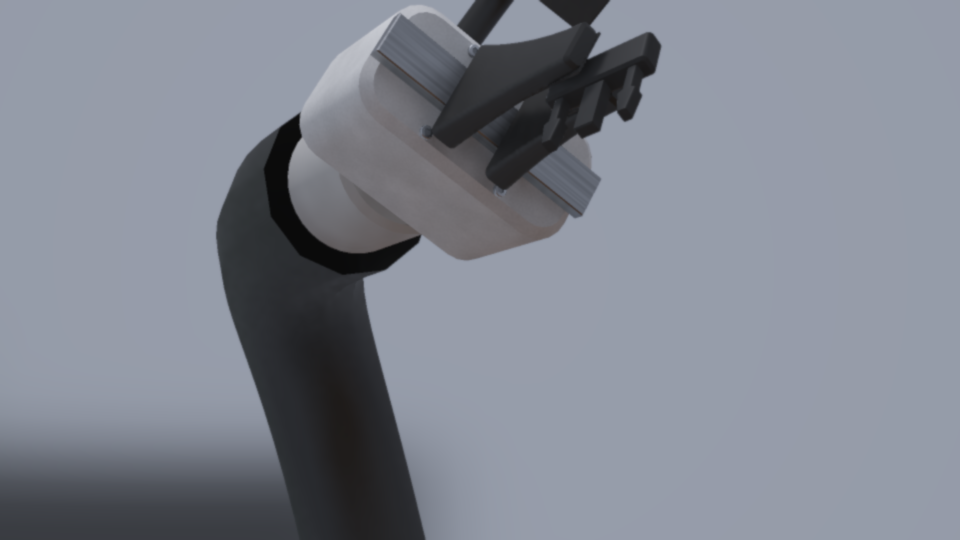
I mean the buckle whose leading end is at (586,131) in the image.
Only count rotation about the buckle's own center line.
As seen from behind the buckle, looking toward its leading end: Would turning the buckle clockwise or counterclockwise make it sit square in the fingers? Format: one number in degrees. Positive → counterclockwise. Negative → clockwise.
-13

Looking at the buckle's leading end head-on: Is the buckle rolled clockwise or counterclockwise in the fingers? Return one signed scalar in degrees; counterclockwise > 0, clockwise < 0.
-13

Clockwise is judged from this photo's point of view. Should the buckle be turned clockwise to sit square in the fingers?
no
